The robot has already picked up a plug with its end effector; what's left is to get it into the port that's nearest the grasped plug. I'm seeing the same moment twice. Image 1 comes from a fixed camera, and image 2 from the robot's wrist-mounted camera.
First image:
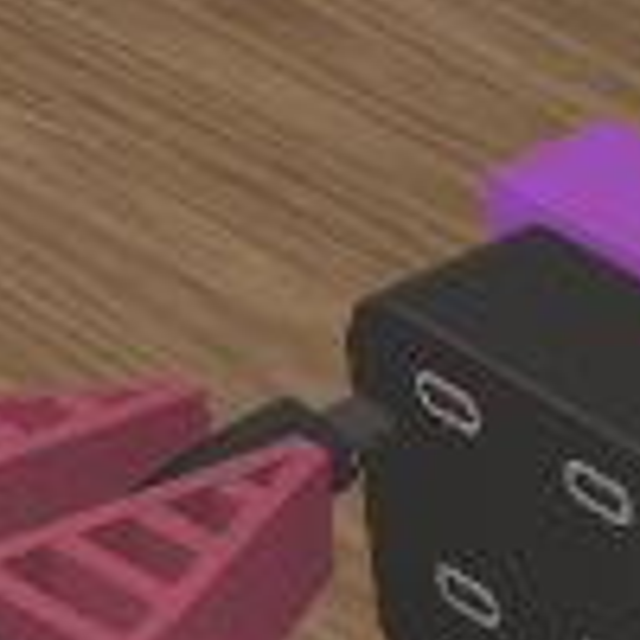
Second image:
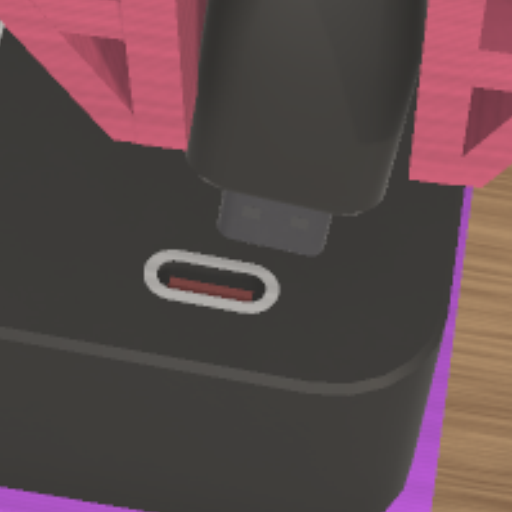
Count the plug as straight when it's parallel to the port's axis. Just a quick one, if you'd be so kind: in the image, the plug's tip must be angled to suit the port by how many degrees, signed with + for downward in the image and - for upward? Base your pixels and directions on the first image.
+3°
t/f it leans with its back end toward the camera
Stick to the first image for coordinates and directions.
false
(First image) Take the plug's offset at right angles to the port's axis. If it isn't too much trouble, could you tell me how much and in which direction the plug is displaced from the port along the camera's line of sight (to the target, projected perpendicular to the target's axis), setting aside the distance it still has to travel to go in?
3 mm away from the camera
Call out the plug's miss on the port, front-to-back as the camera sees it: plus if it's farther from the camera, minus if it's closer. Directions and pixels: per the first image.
+3 mm
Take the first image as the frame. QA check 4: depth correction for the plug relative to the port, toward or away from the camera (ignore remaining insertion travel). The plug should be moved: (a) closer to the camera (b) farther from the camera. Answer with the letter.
a
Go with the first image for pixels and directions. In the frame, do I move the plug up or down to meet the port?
down
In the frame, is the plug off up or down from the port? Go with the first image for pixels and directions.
up
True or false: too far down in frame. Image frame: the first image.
False
